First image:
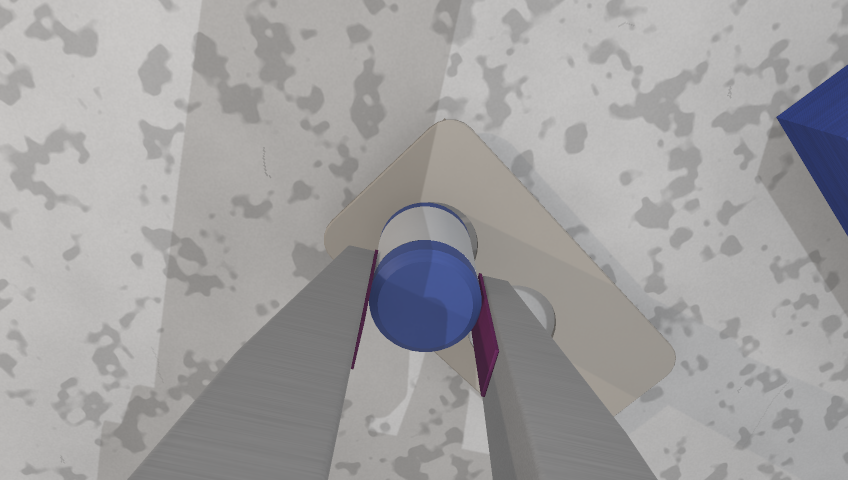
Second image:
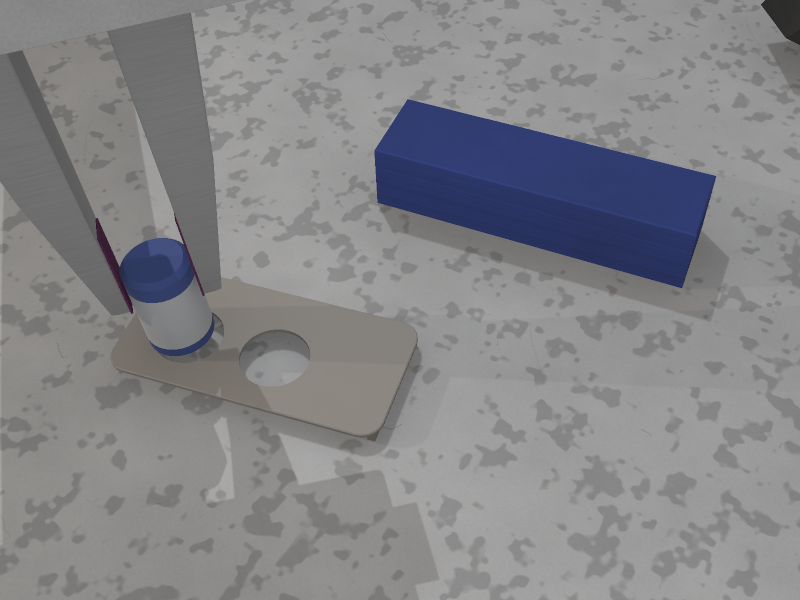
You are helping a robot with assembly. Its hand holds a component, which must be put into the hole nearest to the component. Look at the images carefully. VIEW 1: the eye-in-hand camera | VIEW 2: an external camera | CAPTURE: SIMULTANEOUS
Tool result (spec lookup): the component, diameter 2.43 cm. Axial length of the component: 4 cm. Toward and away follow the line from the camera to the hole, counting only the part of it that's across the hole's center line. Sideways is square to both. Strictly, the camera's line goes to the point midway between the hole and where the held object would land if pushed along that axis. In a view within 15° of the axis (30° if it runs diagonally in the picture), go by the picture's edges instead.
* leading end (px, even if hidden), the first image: (424, 243)
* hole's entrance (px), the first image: (431, 247)
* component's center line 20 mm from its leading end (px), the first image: (425, 271)
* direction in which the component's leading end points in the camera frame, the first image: [0.00, -0.33, 0.94]
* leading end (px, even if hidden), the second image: (182, 332)
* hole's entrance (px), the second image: (189, 334)
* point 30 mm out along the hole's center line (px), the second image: (173, 280)
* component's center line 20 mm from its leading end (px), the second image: (168, 297)
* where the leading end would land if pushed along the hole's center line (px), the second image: (183, 334)
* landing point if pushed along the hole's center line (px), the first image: (424, 242)

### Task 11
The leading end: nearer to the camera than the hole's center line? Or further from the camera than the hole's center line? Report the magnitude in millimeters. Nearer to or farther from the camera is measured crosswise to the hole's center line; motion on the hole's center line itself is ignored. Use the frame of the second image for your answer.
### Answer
1 mm further

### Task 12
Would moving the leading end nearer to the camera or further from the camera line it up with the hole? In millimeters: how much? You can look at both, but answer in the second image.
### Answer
1 mm nearer

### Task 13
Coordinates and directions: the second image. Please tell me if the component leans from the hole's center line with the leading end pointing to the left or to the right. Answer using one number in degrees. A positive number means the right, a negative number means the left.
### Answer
3.5

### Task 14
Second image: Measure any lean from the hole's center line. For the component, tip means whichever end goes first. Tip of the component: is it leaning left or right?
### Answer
Right.
